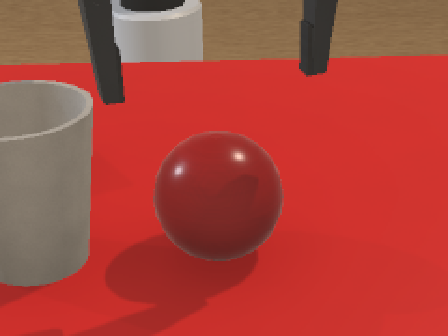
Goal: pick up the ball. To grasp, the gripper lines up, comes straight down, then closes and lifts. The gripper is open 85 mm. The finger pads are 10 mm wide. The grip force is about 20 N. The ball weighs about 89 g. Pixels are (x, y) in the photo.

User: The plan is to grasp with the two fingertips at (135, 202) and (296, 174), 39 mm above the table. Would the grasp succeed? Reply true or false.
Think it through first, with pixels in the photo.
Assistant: Way in: clear.
The fingers overlap it by 27 mm from their tips.
Width at the pads: 63 mm
Once gripped, the pads press on it about 10° from head-on.
Weight: about 89 g
Center of mass: (218, 196), 2 mm horizontally from the middle of where it's gripped
The pads can hold that.
Answer: true
